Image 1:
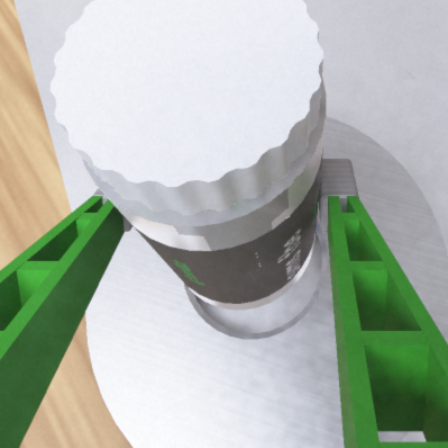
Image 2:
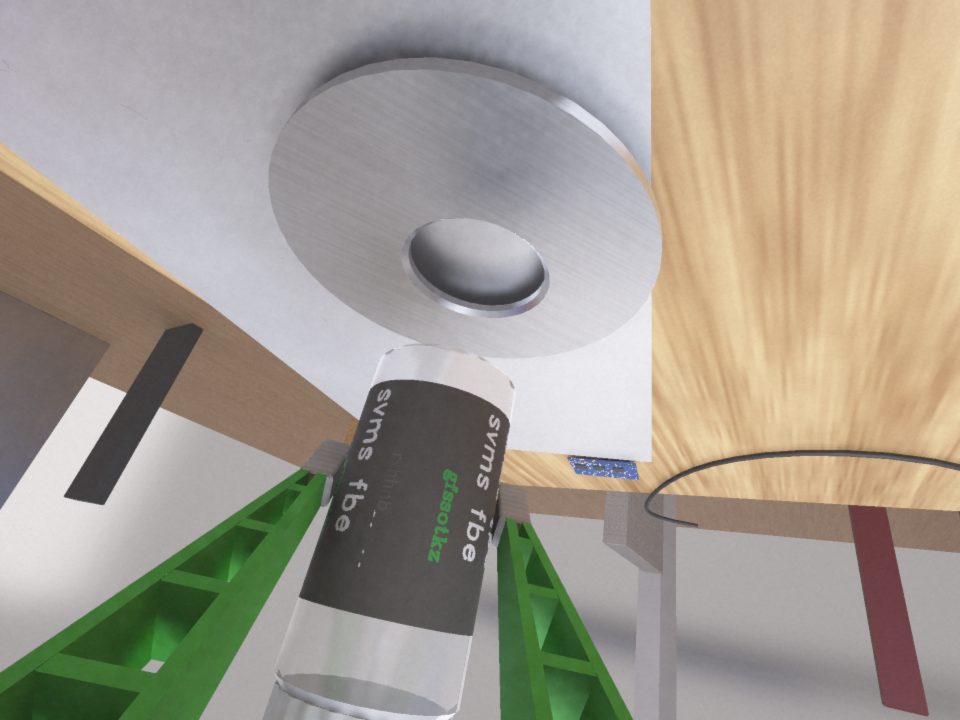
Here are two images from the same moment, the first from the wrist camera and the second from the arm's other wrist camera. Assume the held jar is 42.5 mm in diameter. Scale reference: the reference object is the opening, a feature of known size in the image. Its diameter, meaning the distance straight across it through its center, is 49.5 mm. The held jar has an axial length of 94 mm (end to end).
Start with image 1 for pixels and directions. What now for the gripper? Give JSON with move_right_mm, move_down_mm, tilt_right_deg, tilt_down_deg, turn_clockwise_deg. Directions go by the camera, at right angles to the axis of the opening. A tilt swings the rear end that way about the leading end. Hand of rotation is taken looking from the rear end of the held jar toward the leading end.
{"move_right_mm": 0.1, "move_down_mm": -2.9, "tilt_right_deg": 0, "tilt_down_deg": 0, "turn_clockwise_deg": 0}
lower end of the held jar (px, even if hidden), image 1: (244, 231)
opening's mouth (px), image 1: (254, 256)
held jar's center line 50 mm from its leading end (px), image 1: (224, 167)
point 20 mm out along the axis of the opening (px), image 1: (250, 241)
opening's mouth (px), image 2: (474, 274)
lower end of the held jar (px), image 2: (448, 376)
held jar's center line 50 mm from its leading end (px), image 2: (404, 547)
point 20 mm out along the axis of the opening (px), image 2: (462, 321)
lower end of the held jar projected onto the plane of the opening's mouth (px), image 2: (476, 269)
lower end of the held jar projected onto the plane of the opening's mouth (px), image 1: (254, 264)
